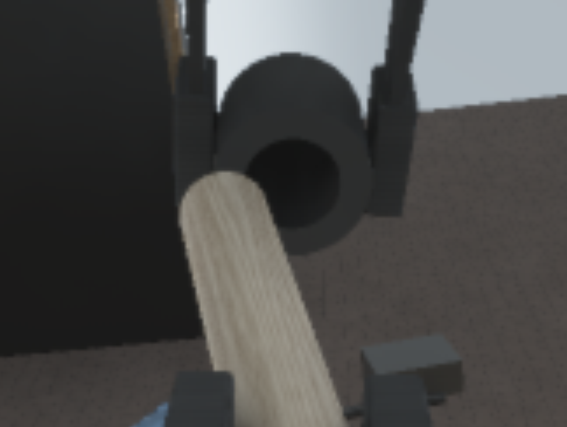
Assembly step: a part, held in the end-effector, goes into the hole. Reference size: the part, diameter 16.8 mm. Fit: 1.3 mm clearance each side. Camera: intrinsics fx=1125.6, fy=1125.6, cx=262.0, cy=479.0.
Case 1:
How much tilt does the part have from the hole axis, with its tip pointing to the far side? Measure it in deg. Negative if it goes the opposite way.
1

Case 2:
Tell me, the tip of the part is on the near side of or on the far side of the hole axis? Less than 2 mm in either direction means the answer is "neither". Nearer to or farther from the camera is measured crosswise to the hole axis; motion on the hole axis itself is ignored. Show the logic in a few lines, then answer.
Tip at [222, 210], hole at [292, 184]
Gap along the axis ≈ 11.8 mm
Pushed straight in, it lands at [224, 182]
Its miss has a component of 1.9 px to the near side
Scale that way ≈ 4.64 px/mm
Offset = 1.9 / 4.64 = 0.4 mm
Final answer: neither
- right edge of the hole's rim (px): [340, 185]
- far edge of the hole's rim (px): [291, 228]
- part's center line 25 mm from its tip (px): [241, 275]
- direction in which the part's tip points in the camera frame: [-0.16, -0.63, 0.76]
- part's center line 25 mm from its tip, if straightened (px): [218, 278]
